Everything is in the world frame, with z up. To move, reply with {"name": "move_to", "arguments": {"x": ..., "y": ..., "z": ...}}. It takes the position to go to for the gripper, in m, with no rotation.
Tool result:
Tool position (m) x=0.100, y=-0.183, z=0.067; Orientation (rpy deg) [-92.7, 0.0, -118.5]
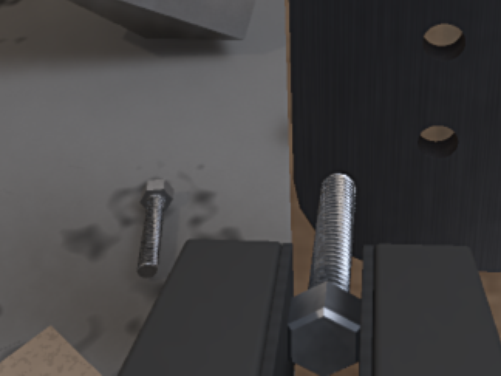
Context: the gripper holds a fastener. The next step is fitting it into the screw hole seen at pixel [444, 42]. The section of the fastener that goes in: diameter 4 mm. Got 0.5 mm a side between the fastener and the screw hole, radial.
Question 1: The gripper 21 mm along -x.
{"name": "move_to", "arguments": {"x": 0.079, "y": -0.183, "z": 0.067}}
